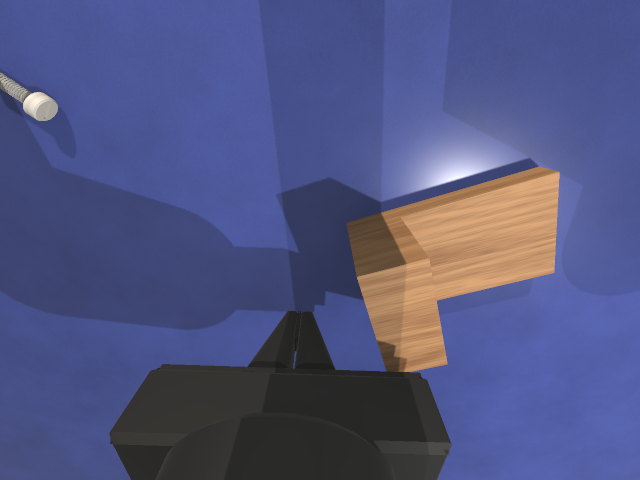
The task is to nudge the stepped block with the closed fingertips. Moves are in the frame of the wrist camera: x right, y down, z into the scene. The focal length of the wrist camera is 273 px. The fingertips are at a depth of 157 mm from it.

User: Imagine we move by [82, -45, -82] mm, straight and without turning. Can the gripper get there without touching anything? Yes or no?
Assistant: No

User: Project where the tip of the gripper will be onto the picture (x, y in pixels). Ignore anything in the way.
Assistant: [576, 237]
